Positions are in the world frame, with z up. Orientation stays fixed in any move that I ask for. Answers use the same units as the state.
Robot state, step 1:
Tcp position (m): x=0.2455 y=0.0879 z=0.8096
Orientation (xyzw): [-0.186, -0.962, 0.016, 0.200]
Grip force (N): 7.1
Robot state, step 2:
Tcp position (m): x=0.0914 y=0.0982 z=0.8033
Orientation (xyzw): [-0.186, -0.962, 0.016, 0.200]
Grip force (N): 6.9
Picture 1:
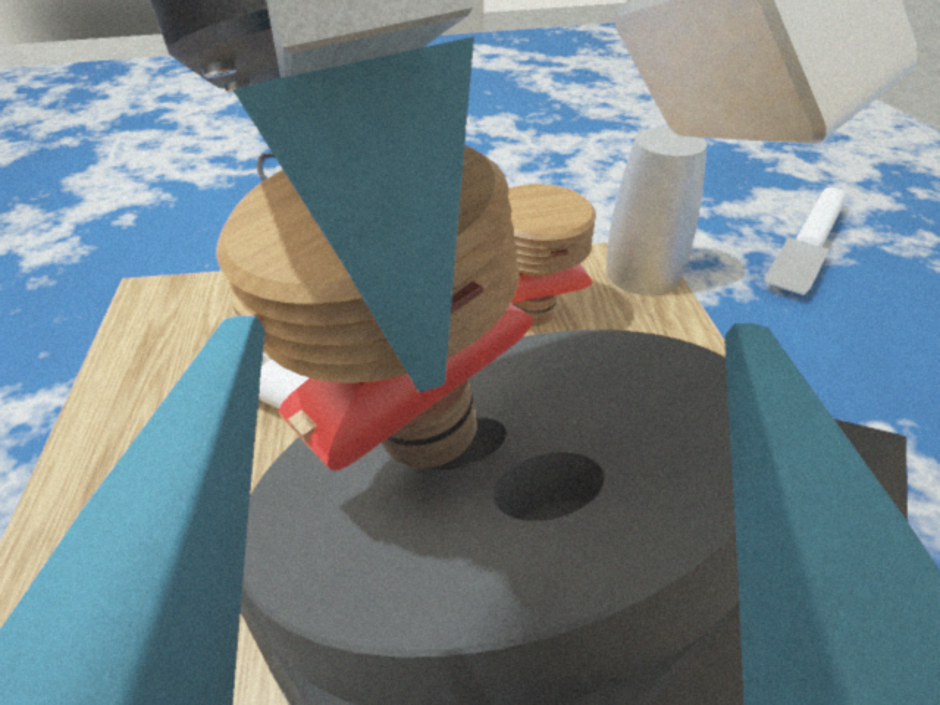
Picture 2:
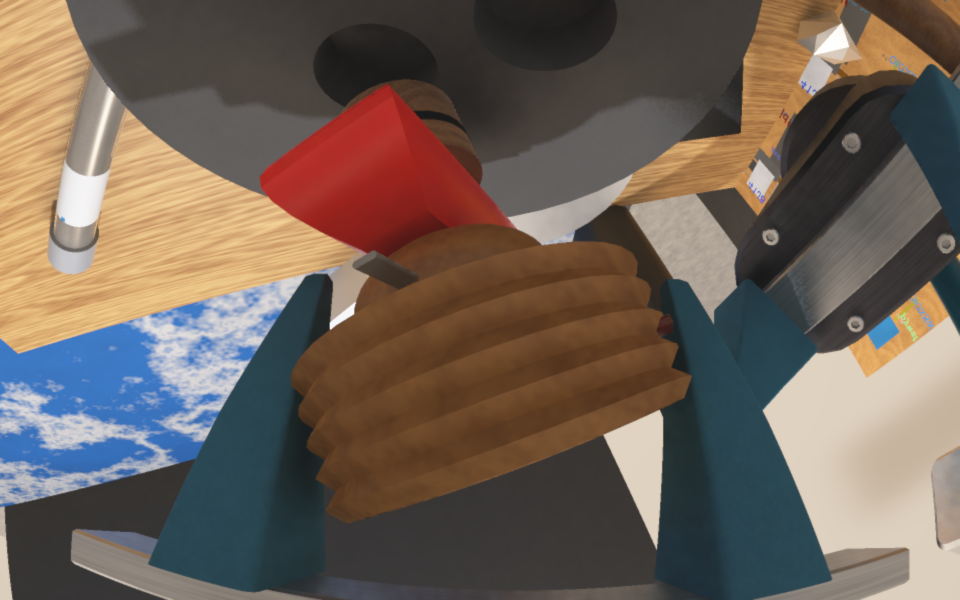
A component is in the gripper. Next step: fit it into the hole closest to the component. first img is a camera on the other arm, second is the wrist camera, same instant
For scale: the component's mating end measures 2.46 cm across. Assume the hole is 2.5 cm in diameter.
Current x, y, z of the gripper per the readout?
x=0.0914 y=0.0982 z=0.8033
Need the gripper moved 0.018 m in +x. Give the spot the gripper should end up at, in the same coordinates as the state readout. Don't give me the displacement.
x=0.1094 y=0.0982 z=0.8033
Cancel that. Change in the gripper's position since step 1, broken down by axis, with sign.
x=-0.1541 y=0.0103 z=-0.0063
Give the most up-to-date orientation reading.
[-0.186, -0.962, 0.016, 0.200]
